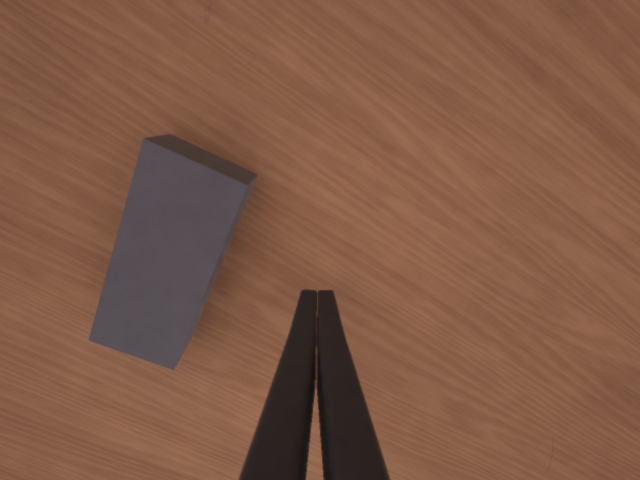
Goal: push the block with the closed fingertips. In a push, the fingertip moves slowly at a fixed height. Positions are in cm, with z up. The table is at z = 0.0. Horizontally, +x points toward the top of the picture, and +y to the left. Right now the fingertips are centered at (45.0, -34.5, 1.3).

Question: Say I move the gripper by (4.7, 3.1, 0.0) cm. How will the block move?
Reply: It slides, and turns counterclockwise by about 20° (seen from above).
